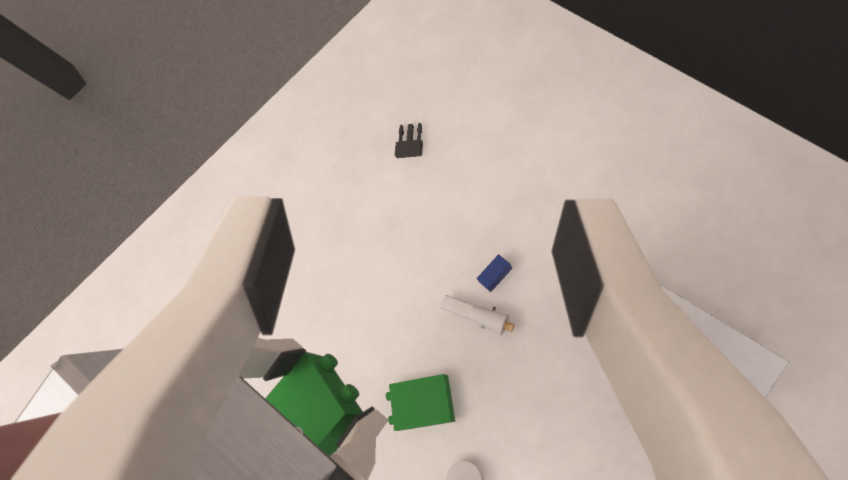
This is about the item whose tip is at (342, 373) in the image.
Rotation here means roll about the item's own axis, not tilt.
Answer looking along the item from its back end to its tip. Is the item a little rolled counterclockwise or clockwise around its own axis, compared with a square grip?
Counterclockwise
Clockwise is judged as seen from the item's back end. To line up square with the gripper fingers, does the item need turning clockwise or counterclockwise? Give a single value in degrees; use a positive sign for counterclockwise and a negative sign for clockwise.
-24
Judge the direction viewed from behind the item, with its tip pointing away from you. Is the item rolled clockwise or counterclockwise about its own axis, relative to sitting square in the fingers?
Counterclockwise
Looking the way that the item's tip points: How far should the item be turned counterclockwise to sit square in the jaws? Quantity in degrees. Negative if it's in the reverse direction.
-24
